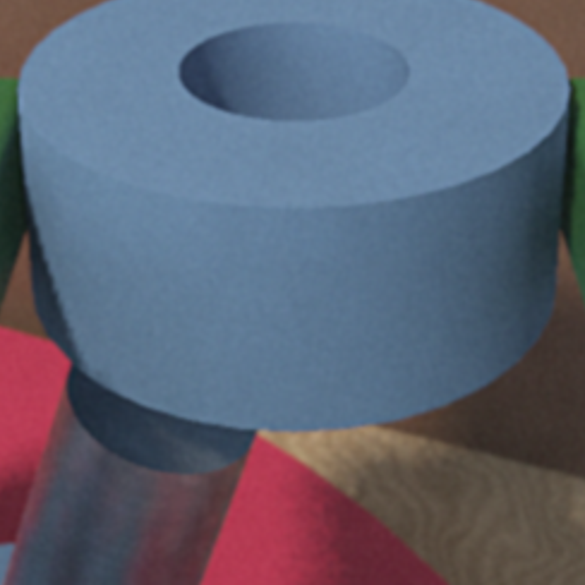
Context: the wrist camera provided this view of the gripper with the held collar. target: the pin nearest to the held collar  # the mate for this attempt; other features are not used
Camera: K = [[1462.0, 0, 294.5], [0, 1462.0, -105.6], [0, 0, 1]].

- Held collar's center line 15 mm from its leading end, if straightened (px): [338, 140]
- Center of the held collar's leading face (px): [293, 263]
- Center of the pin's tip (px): [163, 397]
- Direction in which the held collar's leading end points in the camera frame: [0.00, 0.95, 0.31]
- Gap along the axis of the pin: 14.3 mm
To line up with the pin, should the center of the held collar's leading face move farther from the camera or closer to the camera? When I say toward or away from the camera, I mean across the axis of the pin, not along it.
Closer
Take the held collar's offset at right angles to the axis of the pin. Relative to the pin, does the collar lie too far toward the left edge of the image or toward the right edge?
It lies too far toward the right edge.
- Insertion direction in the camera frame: [-0.29, 0.89, 0.35]
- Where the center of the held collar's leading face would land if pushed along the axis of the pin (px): [254, 372]
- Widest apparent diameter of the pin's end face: 199 px
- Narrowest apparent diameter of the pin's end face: 136 px
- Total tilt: 17°
